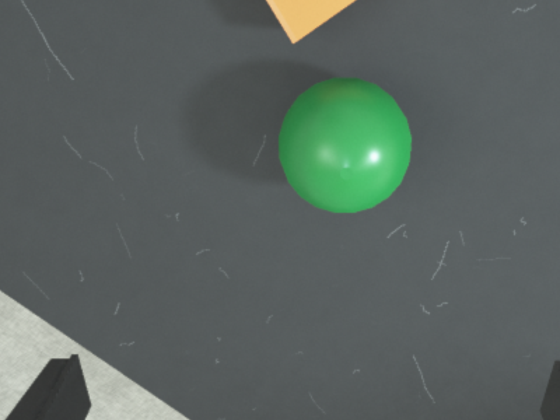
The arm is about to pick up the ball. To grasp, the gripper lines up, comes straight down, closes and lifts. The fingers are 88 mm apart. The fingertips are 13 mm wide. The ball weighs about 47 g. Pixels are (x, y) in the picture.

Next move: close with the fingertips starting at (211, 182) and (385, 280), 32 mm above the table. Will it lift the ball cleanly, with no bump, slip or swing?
No
